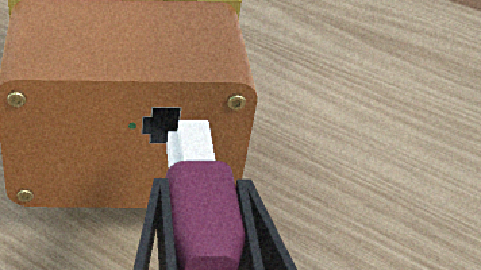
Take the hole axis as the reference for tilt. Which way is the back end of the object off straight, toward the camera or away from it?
Toward the camera, by 2°.
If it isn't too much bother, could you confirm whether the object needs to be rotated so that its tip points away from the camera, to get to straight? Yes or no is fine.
No
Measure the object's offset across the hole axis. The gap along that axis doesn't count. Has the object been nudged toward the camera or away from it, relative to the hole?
Toward it
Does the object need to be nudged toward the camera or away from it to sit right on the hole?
Away from it
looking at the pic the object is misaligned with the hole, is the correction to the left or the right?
to the left
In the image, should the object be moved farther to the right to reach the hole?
No
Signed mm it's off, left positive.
-6.0 mm
